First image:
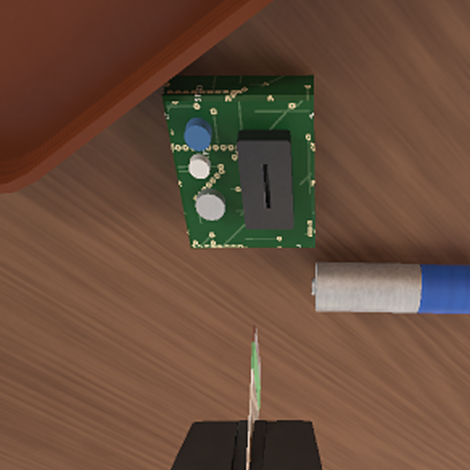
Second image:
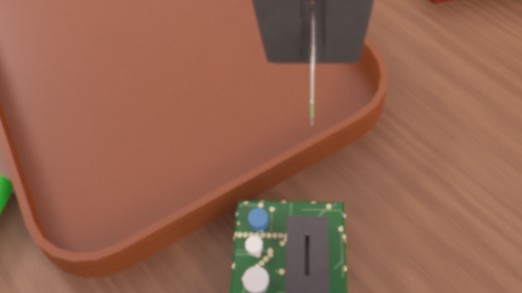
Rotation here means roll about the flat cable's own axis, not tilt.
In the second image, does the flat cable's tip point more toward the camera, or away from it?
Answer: Away

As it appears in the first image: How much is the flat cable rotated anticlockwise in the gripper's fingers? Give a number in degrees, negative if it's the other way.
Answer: 0.0

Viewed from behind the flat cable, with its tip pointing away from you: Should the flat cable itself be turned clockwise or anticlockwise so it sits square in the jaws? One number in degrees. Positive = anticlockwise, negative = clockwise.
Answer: 0.0
